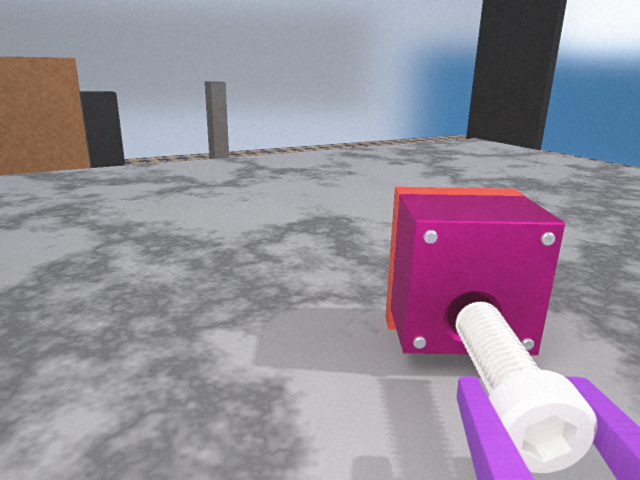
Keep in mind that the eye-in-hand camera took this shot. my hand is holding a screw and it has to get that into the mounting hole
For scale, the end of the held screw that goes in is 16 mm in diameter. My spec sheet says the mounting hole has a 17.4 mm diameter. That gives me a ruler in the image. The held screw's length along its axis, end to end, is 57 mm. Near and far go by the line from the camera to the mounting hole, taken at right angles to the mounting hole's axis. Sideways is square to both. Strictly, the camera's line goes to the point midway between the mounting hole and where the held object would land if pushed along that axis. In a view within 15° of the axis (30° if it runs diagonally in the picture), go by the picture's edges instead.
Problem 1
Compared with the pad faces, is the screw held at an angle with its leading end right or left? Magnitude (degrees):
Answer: 0°
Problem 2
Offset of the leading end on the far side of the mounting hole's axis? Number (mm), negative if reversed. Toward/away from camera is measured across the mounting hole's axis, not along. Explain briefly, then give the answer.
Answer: Leading end at (477, 320), mounting hole at (472, 317)
Gap along the axis ≈ 3.8 mm
Pushed straight in, it lands at (474, 315)
Its miss has a component of 0.9 px to the near side
Scale that way ≈ 2.39 px/mm
Offset = 0.9 / 2.39 = 0.4 mm
So: -0.4
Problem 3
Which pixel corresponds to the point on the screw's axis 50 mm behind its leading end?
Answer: (537, 419)
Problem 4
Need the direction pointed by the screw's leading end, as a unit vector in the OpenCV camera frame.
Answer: [0.00, -0.35, 0.94]
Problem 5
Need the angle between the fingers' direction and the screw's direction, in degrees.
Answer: 0°
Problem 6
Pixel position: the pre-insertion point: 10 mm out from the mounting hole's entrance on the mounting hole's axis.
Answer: (481, 332)
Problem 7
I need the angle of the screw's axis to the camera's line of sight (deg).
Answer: 34°
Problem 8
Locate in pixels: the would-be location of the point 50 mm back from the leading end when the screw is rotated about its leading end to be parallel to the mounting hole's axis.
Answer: (537, 419)
